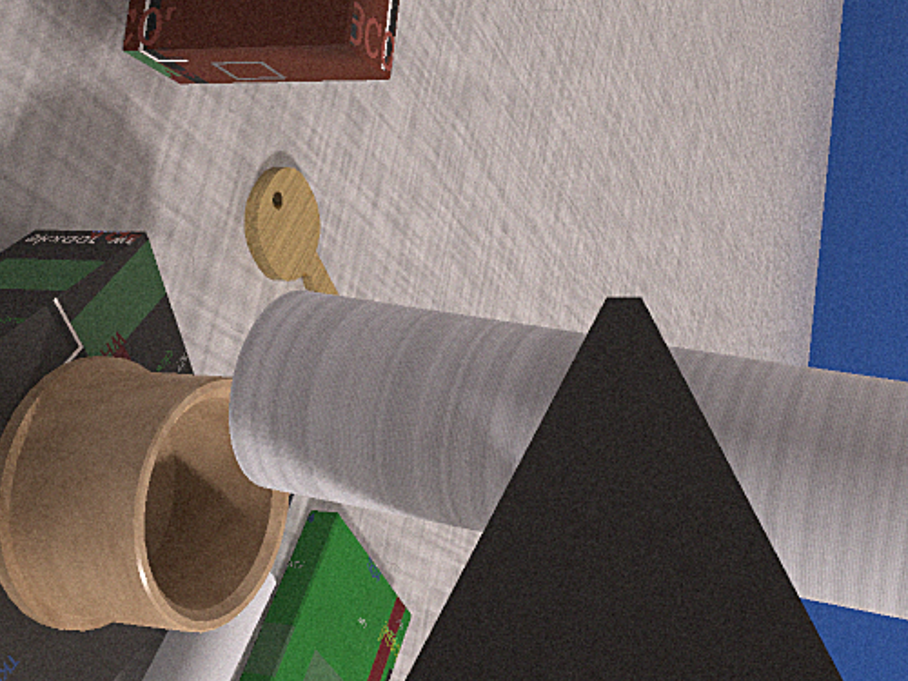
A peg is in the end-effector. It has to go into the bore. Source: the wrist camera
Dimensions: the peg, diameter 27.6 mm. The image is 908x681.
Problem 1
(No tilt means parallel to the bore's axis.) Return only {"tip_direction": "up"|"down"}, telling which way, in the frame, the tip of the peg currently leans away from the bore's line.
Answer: {"tip_direction": "up"}
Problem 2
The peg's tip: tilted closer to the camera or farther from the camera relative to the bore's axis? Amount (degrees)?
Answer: Closer, 0.9 degrees
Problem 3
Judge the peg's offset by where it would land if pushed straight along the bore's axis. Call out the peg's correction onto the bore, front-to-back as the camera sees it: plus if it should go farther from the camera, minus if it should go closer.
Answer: +13 mm
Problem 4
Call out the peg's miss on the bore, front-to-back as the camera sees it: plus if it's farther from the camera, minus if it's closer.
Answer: -13 mm
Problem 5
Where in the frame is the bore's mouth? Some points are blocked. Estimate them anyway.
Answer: (221, 503)
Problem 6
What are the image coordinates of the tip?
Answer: (289, 389)
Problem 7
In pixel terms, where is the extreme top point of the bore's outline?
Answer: (232, 397)
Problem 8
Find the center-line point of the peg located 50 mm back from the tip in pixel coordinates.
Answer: (634, 450)
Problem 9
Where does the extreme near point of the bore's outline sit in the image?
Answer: (152, 503)
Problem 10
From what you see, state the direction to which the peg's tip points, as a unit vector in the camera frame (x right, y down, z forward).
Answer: [-0.95, -0.15, 0.28]
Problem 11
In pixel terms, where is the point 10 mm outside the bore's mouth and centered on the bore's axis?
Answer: (279, 508)
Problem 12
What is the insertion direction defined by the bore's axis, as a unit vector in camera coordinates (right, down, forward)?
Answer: [-0.96, -0.05, 0.29]
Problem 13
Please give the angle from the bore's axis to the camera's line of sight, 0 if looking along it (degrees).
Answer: 55.7 degrees
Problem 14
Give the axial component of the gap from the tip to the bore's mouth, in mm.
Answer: 18 mm
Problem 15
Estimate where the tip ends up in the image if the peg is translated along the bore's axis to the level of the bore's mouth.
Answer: (179, 382)
